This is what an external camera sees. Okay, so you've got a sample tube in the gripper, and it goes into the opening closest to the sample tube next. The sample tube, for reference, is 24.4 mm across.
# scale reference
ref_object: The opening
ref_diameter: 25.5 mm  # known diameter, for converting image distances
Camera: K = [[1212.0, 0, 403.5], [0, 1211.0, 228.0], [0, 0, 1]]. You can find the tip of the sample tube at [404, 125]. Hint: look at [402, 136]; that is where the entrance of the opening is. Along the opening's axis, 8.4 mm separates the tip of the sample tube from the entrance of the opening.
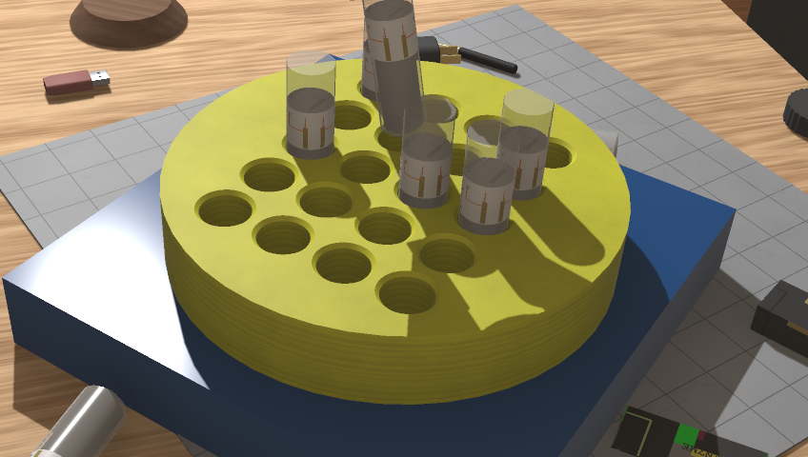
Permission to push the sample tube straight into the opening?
No. Tilt the sample tube's tail end 10 degrees right and 3 degrees closer to the camera, pivoting on its tip. Shift the sample tube 1 mm left and 2 mm farther from the camera. Then push it straight in.
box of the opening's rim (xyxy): [378, 123, 426, 150]
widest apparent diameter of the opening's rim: 48 px
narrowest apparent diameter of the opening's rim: 27 px
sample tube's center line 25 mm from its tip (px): [398, 83]
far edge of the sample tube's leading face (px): [405, 115]
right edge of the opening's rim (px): [426, 138]
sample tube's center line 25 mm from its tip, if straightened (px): [407, 84]
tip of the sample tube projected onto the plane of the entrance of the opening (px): [403, 139]
